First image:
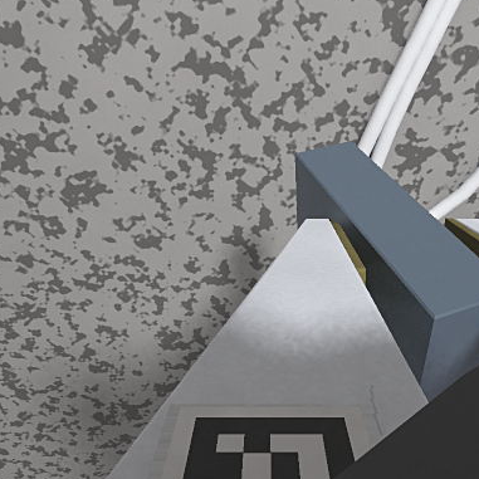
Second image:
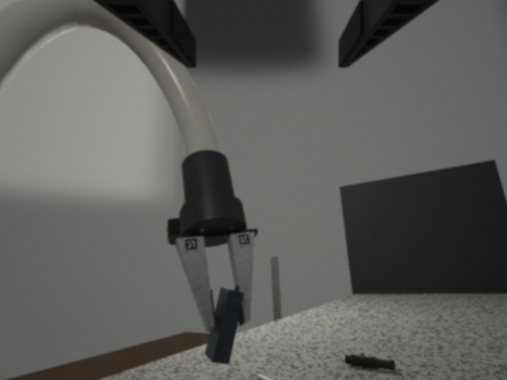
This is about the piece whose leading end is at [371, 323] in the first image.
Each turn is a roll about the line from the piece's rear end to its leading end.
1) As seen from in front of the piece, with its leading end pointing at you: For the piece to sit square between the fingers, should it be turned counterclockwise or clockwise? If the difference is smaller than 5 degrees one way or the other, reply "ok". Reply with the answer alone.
Counterclockwise
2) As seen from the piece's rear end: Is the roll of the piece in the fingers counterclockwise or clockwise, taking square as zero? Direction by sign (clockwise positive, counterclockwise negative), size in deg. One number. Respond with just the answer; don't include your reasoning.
-19
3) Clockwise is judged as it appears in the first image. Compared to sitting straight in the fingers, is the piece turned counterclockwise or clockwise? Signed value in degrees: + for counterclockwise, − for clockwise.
19
